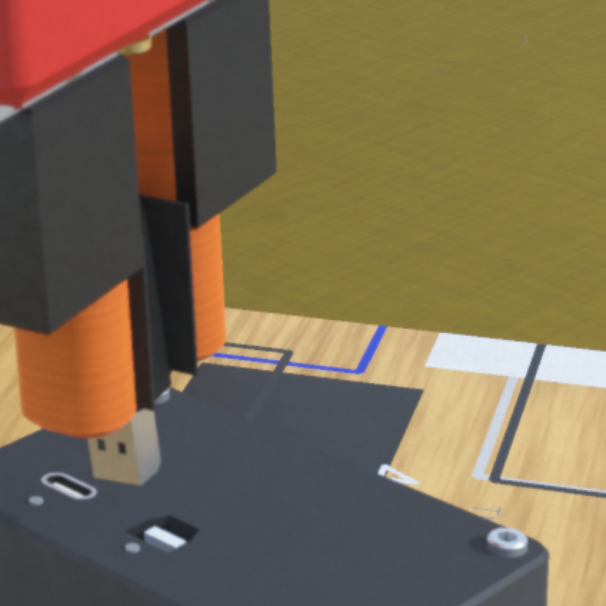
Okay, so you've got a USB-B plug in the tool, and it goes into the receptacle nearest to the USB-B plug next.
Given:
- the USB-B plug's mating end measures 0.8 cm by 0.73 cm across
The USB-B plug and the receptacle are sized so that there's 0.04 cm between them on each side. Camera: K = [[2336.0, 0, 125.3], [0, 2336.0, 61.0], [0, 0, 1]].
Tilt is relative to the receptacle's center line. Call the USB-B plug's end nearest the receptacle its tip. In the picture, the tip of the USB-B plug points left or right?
right
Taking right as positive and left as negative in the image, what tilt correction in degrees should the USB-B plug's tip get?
-7°
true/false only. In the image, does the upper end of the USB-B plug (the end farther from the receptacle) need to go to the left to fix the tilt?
false
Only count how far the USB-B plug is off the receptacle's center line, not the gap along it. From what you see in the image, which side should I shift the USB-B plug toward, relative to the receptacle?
The right
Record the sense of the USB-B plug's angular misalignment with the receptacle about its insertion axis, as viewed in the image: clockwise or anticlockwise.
anticlockwise
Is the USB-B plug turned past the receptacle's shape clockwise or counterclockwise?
counterclockwise
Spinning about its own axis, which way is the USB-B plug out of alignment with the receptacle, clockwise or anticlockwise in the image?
It's out anticlockwise.
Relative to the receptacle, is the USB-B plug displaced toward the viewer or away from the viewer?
Toward the viewer
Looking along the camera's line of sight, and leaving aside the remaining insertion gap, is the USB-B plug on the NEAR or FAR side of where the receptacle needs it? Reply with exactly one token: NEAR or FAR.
NEAR
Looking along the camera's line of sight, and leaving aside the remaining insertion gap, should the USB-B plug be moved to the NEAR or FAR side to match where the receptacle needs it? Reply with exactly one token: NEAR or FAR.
FAR
